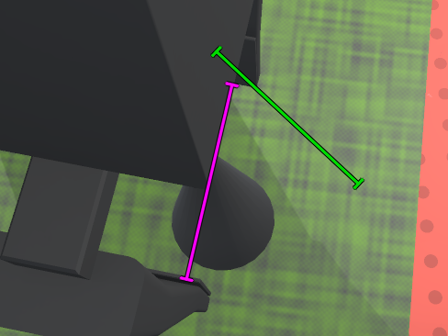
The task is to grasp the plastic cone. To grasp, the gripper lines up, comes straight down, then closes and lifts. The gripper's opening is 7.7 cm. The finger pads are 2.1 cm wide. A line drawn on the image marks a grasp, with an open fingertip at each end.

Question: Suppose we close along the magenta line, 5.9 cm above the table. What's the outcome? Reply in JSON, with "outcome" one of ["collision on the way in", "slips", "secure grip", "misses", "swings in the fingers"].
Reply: {"outcome": "secure grip"}
